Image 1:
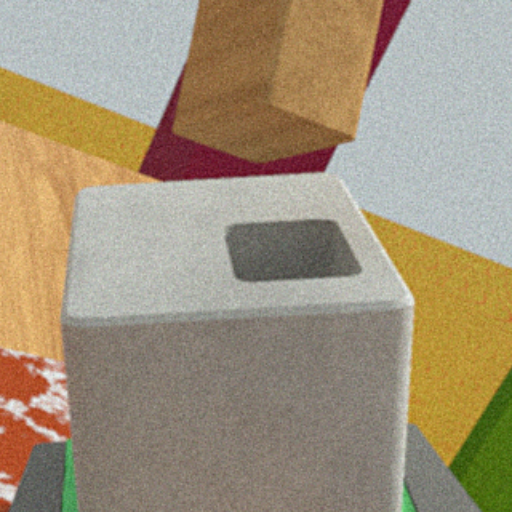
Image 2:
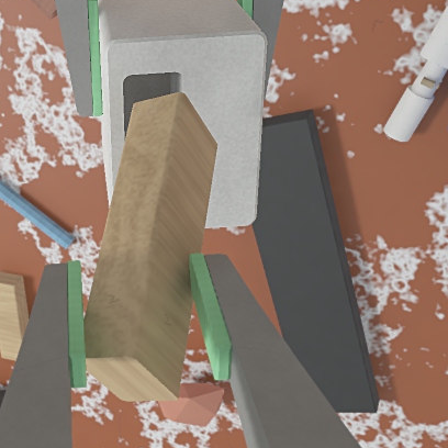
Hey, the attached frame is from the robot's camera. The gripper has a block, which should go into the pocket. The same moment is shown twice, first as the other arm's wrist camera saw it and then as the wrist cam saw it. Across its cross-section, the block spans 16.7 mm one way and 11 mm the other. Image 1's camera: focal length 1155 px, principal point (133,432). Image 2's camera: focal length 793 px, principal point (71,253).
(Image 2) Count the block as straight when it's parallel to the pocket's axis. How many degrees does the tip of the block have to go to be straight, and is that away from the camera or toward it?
24°, away from the camera

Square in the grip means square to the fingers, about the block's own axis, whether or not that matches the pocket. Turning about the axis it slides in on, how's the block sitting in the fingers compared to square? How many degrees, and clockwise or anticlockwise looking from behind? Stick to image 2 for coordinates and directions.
29 degrees anticlockwise

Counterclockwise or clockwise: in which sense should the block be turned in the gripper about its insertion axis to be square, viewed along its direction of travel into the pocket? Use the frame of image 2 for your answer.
Clockwise

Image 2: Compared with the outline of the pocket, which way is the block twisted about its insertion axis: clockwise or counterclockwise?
It's twisted counterclockwise.

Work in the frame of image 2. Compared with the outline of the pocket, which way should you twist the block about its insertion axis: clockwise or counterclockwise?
Twist it clockwise.

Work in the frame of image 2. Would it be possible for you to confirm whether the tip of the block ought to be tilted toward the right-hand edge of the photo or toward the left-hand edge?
It ought to be tilted toward the left-hand edge.

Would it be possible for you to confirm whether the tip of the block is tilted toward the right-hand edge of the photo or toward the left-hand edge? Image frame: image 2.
It is tilted toward the right-hand edge.

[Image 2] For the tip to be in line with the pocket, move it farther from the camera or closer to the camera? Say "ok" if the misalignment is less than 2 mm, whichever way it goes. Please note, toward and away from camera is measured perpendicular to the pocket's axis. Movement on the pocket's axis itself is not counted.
ok

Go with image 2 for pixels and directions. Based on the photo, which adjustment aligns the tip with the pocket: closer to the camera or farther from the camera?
Farther

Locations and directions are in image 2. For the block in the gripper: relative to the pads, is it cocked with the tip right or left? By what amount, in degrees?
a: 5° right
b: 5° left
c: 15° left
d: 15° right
d
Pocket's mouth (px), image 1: (288,248)
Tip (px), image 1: (259,135)
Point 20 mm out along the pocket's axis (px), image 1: (289,43)
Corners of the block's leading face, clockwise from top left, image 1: (167,131), (262,101), (360,140), (258,164)
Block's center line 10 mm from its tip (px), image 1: (280,33)
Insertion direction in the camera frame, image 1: [0.06, 0.88, 0.47]
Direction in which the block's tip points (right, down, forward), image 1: [-0.20, 0.98, -0.02]
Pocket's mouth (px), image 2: (153,116)
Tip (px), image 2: (176,125)
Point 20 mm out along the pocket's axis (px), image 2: (164,154)
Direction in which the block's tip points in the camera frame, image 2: [0.21, -0.85, 0.49]
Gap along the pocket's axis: 12.2 mm
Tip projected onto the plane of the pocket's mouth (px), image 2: (168,104)
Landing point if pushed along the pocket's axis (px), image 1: (260,257)
